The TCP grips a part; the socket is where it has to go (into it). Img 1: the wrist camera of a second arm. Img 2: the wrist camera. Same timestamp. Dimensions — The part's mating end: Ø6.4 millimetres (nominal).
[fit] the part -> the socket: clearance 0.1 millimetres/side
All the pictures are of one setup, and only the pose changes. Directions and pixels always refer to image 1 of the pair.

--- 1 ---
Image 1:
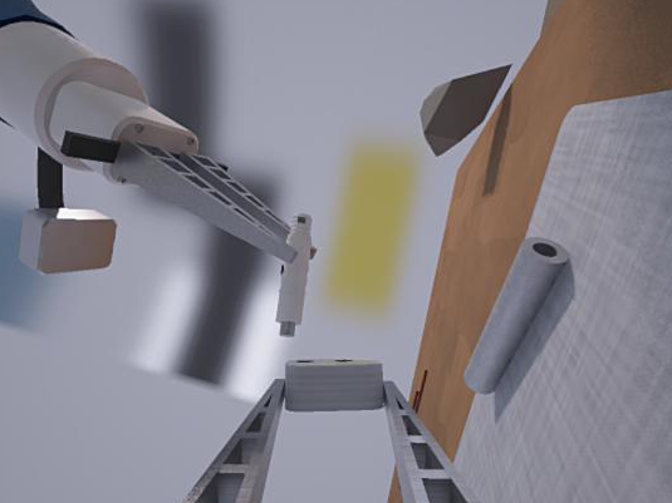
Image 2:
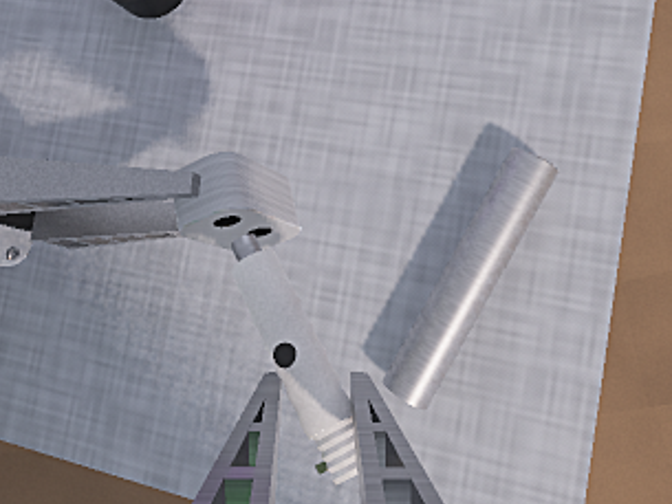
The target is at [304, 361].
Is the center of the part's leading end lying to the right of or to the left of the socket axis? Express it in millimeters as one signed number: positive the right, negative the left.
-7

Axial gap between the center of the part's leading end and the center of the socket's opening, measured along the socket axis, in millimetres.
10 mm

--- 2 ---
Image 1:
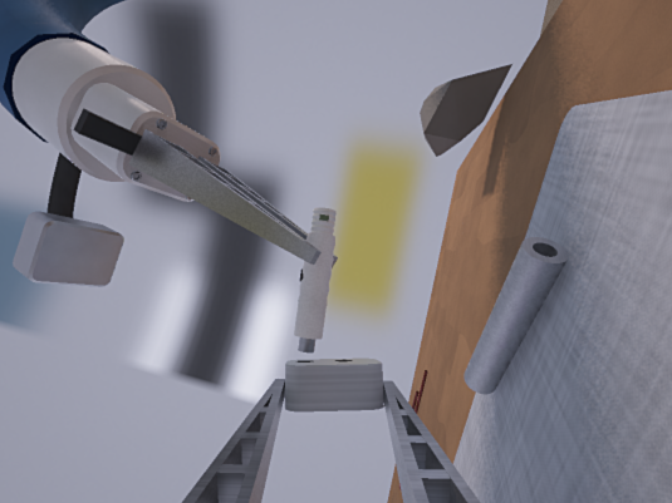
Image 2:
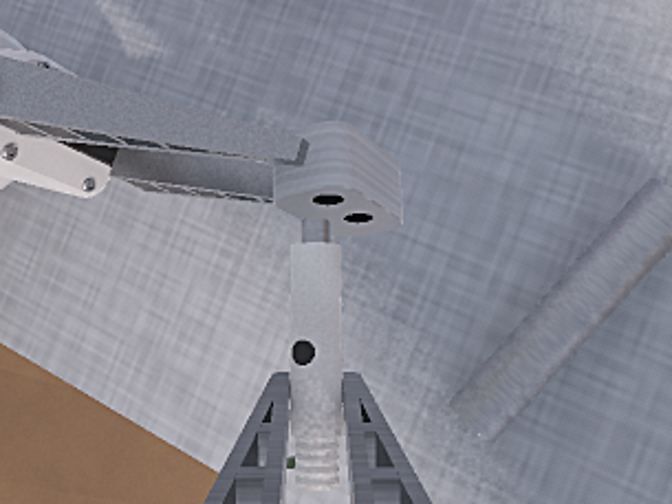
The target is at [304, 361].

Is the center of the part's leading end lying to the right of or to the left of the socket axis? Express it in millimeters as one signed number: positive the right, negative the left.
0

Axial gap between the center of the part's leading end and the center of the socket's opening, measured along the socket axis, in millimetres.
4 mm

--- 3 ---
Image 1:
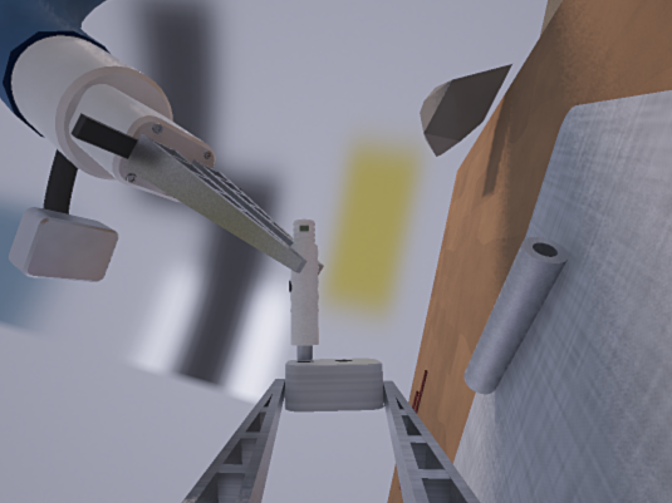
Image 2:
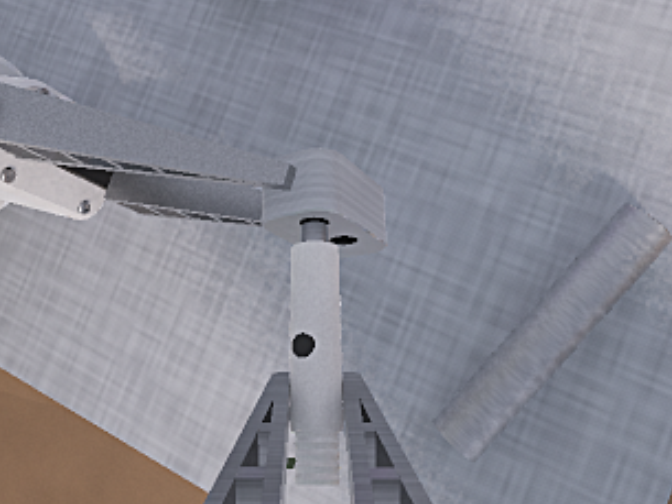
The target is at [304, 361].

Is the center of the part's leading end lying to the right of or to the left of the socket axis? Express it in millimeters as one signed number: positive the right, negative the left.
0

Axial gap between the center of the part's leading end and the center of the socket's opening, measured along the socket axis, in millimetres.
1 mm

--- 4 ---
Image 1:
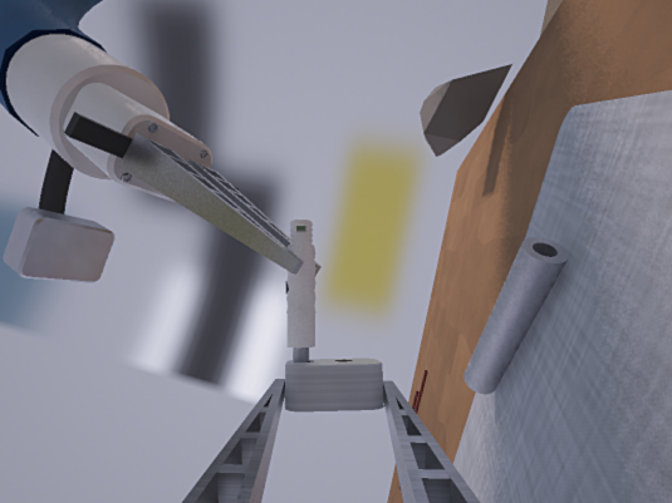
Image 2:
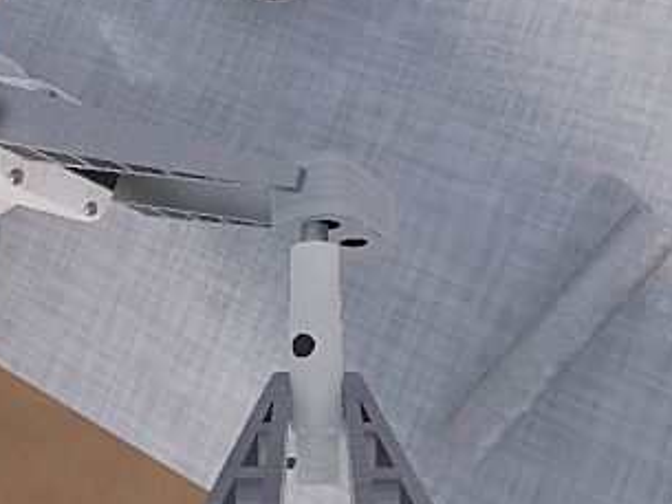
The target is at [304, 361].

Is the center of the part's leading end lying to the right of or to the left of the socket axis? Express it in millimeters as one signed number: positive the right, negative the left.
-1

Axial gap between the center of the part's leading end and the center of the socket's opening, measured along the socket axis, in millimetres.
0 mm

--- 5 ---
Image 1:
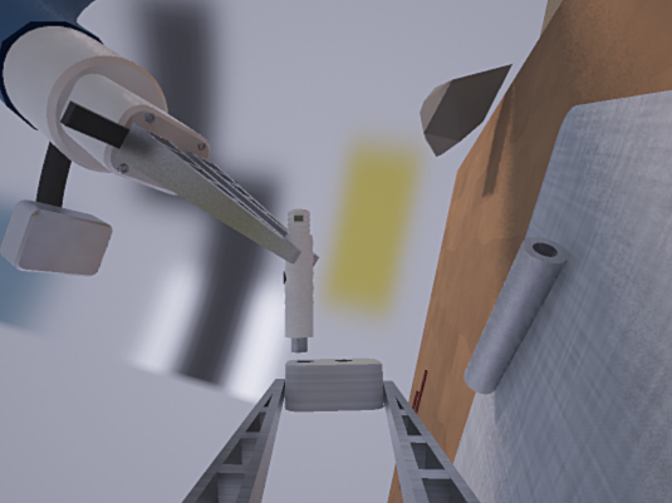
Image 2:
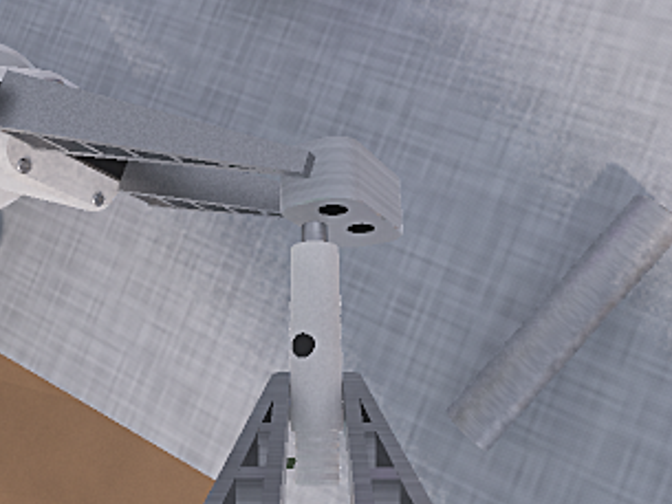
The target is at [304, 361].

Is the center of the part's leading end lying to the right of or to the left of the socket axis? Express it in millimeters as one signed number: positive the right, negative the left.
-2

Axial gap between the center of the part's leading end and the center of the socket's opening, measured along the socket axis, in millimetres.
4 mm
